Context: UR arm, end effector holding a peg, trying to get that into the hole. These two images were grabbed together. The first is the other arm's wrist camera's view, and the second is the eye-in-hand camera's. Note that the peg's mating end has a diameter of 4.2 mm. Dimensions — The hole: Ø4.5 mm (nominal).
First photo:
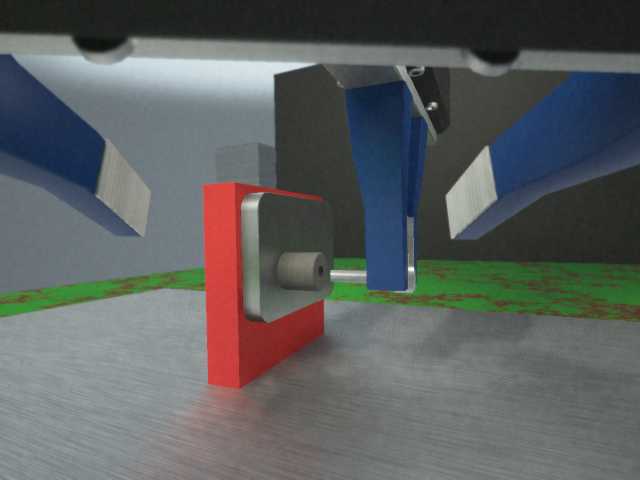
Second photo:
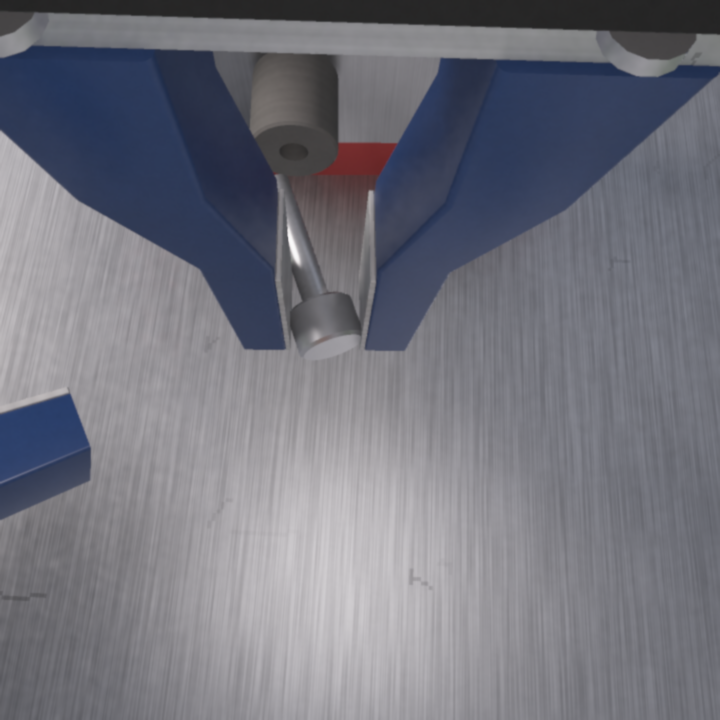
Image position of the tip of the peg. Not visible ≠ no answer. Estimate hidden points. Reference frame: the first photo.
[330, 275]
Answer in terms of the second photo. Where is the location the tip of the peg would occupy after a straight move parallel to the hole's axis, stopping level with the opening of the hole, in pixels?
[276, 155]
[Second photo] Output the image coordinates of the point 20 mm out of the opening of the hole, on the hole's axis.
[290, 267]
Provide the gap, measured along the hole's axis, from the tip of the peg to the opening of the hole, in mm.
4.9 mm
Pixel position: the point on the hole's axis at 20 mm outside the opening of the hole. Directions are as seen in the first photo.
[375, 273]
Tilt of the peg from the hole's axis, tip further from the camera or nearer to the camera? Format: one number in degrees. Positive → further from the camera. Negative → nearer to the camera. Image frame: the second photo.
-0.5
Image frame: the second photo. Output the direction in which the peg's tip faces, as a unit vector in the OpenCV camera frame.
[-0.32, -0.91, 0.26]
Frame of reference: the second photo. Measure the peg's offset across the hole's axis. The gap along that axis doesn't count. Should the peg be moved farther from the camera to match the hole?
No
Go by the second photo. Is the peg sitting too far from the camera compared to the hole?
Yes
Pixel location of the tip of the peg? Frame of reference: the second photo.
[275, 182]
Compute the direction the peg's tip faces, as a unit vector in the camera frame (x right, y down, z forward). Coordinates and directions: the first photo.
[-1.00, -0.03, 0.08]
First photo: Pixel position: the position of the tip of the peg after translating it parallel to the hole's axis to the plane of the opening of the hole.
[317, 275]
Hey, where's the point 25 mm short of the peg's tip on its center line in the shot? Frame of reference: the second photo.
[325, 326]
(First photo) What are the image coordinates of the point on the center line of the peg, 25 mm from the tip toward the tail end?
[403, 278]
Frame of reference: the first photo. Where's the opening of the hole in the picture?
[320, 271]
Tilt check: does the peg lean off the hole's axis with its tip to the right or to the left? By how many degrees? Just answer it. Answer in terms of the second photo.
Left, 18.6 deg
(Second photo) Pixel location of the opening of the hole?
[293, 152]
